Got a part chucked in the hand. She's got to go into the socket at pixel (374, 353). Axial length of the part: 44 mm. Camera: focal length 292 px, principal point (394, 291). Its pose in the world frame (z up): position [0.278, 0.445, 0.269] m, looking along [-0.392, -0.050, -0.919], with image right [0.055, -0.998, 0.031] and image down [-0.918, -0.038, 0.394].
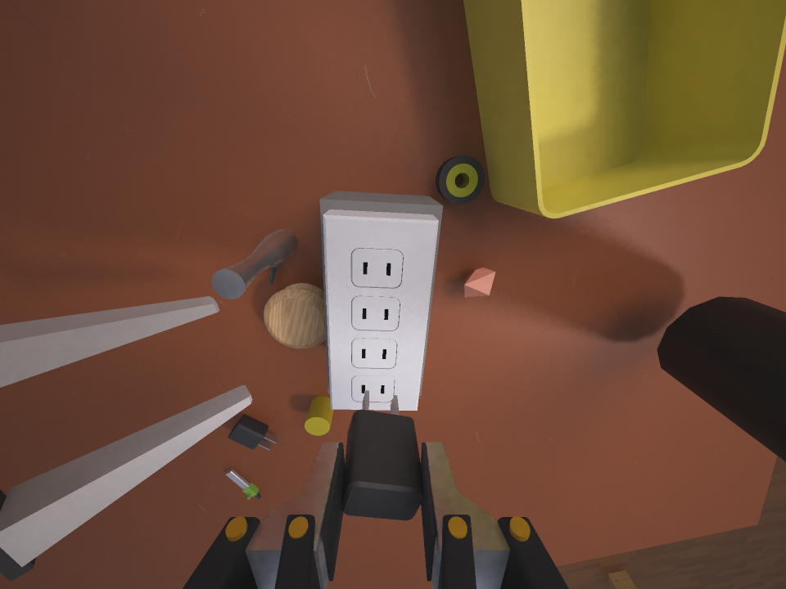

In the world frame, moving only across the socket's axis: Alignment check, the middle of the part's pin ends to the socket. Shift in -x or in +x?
-x
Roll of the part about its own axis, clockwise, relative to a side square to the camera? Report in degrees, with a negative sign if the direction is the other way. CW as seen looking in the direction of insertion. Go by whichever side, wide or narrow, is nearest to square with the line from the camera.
16.0
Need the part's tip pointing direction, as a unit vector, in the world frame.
[0.01, 0.04, -1.00]
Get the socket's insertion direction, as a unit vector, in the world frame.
[0.00, 0.00, -1.00]
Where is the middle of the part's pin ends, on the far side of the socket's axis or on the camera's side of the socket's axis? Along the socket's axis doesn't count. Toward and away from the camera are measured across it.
Camera's side
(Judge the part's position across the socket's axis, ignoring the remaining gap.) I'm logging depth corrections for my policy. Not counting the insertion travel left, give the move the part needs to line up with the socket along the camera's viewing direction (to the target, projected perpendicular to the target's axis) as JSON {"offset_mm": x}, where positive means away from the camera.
{"offset_mm": 13}
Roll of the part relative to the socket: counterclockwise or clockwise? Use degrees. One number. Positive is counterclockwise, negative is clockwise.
-12.6
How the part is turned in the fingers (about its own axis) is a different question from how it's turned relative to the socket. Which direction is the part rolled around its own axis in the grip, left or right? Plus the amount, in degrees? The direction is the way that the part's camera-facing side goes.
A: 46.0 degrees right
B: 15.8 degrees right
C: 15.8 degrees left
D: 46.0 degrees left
B
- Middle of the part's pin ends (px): (379, 397)
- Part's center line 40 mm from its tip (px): (382, 490)
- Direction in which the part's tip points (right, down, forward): [-0.07, -0.41, 0.91]
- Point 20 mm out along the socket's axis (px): (372, 375)
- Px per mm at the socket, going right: 1.6
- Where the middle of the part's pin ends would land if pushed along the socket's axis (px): (381, 336)
